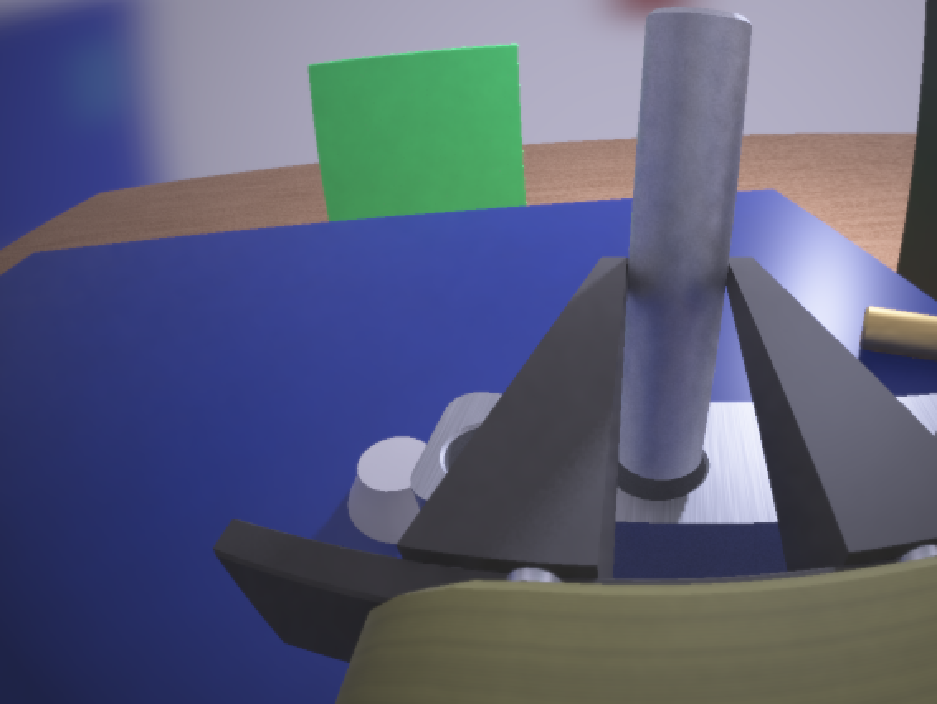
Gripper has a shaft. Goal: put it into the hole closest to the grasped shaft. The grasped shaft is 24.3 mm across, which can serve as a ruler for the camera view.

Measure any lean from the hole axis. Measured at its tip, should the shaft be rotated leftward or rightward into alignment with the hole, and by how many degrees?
Rightward, 4°

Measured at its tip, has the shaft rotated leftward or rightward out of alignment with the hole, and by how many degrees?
Leftward, 4°

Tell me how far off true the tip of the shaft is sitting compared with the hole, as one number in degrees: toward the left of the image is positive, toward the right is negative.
4°

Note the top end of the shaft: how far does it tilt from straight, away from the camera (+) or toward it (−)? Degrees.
7°

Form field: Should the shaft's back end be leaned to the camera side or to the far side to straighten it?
The back end should be leaned 7° to the camera side.

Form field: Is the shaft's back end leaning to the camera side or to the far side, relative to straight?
The back end leans 7° to the far side.

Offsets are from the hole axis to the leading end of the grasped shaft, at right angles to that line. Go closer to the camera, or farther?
Farther.

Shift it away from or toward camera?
Away

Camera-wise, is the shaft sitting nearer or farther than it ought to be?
nearer
